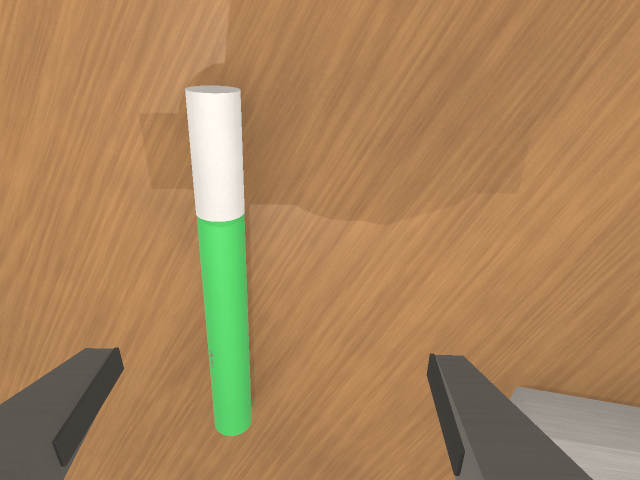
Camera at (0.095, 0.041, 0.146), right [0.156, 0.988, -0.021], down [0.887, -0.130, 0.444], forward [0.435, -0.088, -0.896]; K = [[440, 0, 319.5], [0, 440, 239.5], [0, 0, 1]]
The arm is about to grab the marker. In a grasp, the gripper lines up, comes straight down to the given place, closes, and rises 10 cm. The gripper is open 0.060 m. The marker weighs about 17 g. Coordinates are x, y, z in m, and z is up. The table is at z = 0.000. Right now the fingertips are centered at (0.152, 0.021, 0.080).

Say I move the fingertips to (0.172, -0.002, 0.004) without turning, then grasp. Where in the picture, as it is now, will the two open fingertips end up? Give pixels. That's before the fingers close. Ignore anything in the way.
(168, 268) and (328, 271)

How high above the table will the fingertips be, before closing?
0.004 m

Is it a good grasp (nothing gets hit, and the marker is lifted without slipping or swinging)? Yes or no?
Yes

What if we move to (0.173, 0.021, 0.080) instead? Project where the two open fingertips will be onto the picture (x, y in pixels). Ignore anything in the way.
(156, 432) and (433, 439)

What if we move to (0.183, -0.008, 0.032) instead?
(133, 341) and (314, 345)

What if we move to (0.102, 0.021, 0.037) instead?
(124, 68) and (380, 70)

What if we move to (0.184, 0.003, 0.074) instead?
(107, 451) and (353, 457)

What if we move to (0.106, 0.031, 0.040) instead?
(166, 82) and (429, 84)
